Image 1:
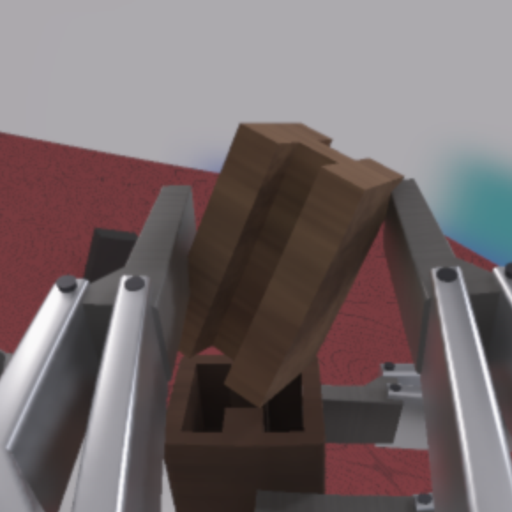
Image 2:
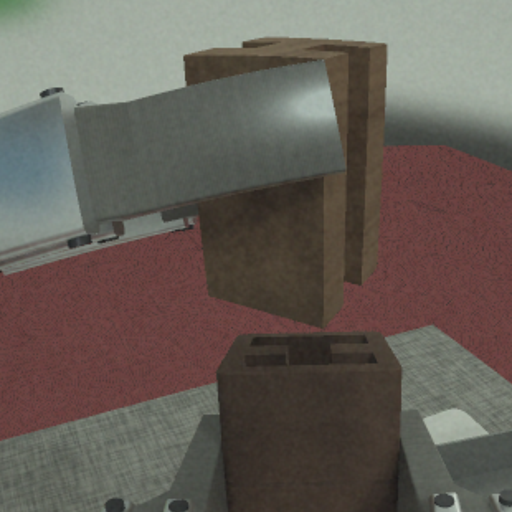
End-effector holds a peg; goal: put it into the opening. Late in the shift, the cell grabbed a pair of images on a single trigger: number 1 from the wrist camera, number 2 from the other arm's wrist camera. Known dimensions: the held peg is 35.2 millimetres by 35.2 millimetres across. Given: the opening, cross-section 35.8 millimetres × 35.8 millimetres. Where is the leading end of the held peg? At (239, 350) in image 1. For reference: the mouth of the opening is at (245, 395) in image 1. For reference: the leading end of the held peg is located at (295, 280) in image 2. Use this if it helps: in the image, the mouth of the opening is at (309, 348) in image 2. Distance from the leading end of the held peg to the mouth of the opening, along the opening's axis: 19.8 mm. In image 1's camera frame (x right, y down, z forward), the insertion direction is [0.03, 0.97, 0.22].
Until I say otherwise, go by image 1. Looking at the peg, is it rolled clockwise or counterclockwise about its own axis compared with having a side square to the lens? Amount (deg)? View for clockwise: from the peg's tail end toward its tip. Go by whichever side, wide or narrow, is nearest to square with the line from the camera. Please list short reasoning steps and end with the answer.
Across its tip, its midline runs from (192, 318) to (288, 383)
Square to the camera, that would run from (184, 325) to (294, 374)
So it's rolled about 19° clockwise
So: Clockwise, 19°

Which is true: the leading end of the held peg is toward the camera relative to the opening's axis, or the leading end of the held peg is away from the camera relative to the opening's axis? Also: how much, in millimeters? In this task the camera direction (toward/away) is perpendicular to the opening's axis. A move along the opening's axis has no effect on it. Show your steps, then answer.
Image 1: tip at (239, 350), opening at (245, 395)
Image 2: tip at (295, 280), opening at (309, 348)
Let g be the gap along the axis, d the offset away from image 1's camera, and s the offset to the right in image 1
s ≈ -0.7 mm
In image 1 it looks 13.6 mm out along the axis: 0.79 g + 0.62 d = 13.6
In image 2 it looks -3.4 mm across the axis (right is positive): 0.99 d + 0.1 s = -3.4
Solving: g = 19.9 mm, d = -3.4 mm
So: Toward, 3.4 mm

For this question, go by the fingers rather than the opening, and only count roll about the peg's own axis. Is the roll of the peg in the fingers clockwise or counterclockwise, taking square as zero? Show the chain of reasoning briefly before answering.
Across its tip, its midline runs from (192, 318) to (288, 383)
Square in the fingers, that would run from (182, 330) to (294, 369)
So it's rolled about 28° clockwise
So: Clockwise

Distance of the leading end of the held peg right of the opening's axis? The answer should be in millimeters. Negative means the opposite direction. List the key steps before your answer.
Tip at (239, 350), opening at (245, 395)
Gap along the axis ≈ 19.8 mm
Pushed straight in, it lands at (243, 402)
Its miss has a component of 2.3 px left
Scale that way ≈ 3.22 px/mm
Offset = 2.3 / 3.22 = 0.7 mm
So: -0.7

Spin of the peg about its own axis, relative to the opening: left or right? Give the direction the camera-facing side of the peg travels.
Left

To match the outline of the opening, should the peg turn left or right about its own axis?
Right
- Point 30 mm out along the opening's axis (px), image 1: (238, 315)
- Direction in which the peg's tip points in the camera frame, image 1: [-0.38, 0.91, 0.19]
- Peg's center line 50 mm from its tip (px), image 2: (291, 106)
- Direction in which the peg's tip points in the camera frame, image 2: [0.01, 0.78, 0.63]
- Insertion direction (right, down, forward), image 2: [0.02, 0.96, 0.26]
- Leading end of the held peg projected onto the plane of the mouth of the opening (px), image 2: (297, 348)
